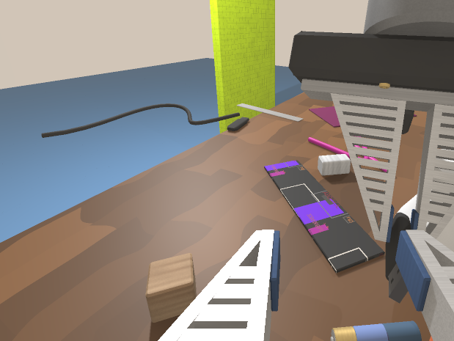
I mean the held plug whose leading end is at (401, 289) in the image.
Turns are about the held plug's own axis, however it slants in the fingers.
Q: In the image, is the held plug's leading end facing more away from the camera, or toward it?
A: Toward
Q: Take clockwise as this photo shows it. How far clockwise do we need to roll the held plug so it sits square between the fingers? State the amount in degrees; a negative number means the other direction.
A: -17.7
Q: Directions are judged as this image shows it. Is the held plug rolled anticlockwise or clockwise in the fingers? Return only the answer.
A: Clockwise
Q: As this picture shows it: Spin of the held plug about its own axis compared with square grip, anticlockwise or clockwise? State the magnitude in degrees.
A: 17.7° clockwise
